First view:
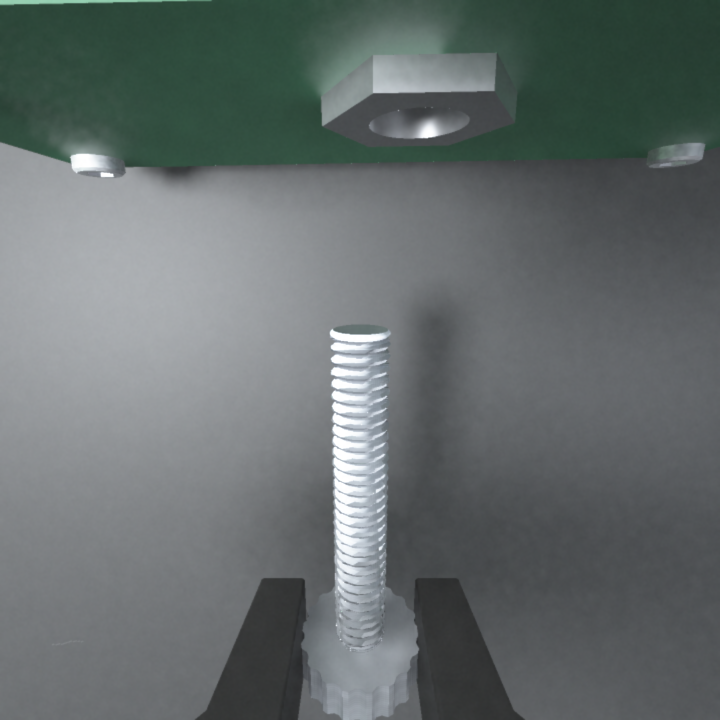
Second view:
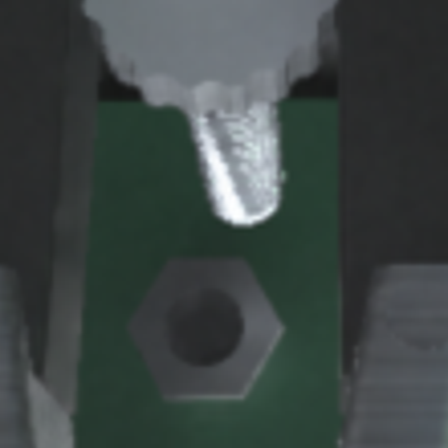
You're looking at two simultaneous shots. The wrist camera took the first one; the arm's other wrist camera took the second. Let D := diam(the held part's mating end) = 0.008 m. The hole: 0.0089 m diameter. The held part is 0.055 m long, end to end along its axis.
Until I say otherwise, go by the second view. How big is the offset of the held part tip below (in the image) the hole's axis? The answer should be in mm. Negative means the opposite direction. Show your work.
Tip at (244, 187), hole at (204, 326)
Gap along the axis ≈ 20.6 mm
Pushed straight in, it lands at (255, 239)
Its miss has a component of 86.8 px up in the image
Scale that way ≈ 8.86 px/mm
Offset = 86.8 / 8.86 = 9.8 mm
=> -9.8
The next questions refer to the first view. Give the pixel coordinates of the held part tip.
(360, 329)
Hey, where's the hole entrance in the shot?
(418, 124)
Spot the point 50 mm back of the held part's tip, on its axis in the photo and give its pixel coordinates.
(360, 631)
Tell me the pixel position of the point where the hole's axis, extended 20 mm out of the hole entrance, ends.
(414, 341)
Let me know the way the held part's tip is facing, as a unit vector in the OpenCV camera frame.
[0.00, -0.96, -0.27]
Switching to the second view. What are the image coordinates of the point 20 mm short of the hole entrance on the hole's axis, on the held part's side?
(187, 283)
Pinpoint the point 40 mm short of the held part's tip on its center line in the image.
(222, 43)
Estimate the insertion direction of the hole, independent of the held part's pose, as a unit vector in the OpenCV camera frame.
[0.02, 0.46, 0.89]
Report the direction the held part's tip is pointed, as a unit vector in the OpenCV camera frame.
[0.00, 0.46, 0.89]
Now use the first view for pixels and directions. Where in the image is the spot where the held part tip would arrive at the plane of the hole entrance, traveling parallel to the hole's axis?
(357, 152)
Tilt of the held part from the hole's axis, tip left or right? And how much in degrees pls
Right, 1°
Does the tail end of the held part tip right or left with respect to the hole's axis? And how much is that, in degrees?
Left, 1°
